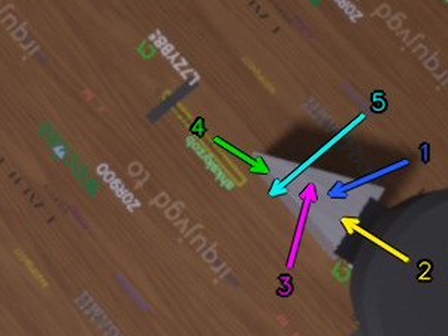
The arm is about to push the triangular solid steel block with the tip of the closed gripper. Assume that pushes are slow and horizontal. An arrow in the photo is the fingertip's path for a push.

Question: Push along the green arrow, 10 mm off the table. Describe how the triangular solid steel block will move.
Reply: It slides along with almost no turn.
